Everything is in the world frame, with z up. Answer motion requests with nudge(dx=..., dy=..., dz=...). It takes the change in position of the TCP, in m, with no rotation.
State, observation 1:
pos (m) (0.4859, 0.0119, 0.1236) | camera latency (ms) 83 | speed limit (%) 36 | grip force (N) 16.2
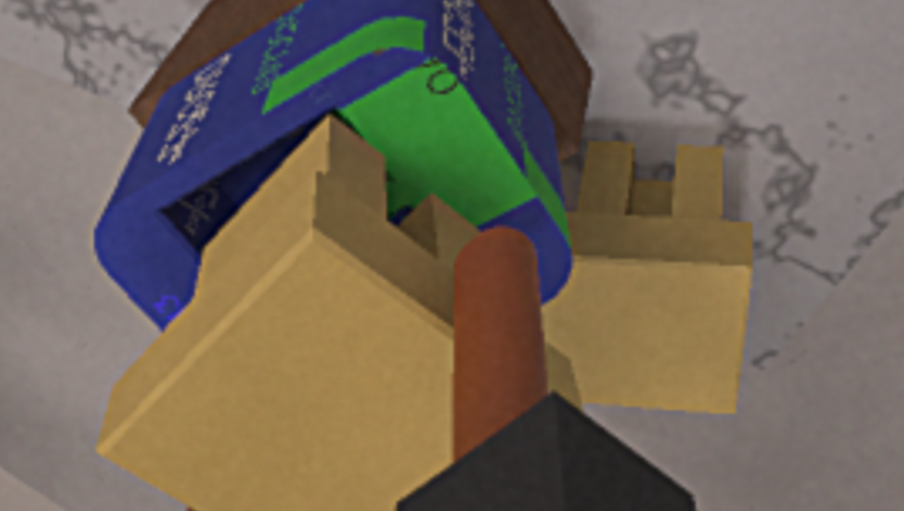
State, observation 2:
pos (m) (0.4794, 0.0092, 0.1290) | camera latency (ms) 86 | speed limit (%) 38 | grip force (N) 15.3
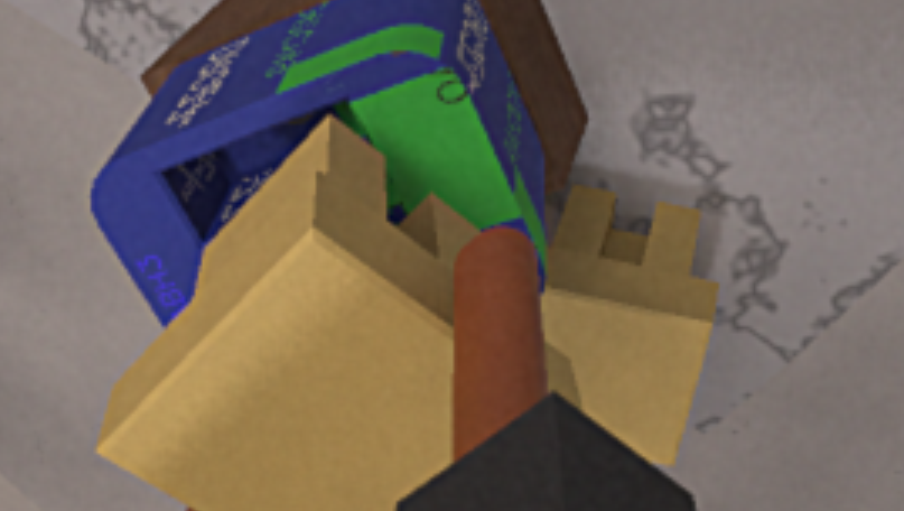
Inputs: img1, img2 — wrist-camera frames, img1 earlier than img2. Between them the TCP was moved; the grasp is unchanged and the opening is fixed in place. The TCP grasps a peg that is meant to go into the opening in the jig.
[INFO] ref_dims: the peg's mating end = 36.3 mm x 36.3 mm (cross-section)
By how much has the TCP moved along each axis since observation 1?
(-0.0065, -0.0027, 0.0054)
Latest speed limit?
38%
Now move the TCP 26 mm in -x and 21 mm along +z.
nudge(dx=-0.0260, dy=0.0000, dz=0.0210)
